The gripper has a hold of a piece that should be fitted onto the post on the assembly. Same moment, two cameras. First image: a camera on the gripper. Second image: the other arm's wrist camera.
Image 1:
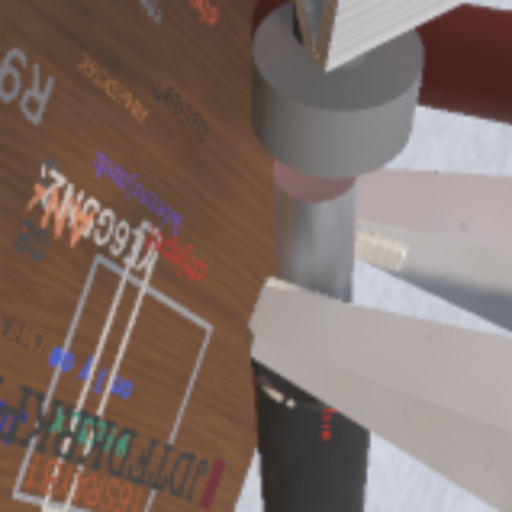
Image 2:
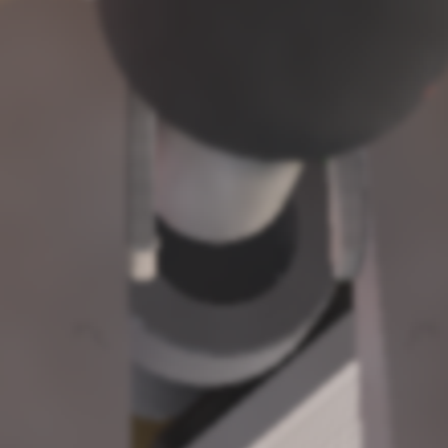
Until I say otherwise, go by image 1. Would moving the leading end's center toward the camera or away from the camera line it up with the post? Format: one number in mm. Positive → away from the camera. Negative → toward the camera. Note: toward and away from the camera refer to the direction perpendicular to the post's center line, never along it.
+1.4
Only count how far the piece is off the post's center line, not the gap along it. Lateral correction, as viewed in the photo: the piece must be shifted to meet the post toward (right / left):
Left
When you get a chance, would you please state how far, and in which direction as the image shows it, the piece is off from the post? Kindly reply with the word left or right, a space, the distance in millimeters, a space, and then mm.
right 1.5 mm
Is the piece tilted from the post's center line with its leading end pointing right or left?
left
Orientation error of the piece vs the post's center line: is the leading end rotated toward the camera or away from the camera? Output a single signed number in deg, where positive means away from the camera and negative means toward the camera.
-1.9
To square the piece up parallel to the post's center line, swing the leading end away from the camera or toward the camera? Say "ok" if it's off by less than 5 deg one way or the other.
ok
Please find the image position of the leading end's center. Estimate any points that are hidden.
(331, 121)
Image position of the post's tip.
(315, 169)
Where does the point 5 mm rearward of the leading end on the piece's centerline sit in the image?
(335, 80)
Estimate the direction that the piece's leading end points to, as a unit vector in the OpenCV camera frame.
[-0.04, 0.49, 0.87]
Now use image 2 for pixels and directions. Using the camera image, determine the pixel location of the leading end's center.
(220, 226)
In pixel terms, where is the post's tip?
(215, 164)
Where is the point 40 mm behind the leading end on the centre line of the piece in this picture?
(153, 360)
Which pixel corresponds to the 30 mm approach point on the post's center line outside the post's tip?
(180, 265)
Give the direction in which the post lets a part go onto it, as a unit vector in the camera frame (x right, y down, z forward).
[0.04, -0.39, -0.92]
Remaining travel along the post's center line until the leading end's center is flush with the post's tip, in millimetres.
8.2 mm
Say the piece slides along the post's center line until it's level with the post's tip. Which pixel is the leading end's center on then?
(232, 196)
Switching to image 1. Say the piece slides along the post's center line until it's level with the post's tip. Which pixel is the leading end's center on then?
(330, 179)
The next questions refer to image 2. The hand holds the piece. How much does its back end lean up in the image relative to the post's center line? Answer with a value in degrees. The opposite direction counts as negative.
-2.7
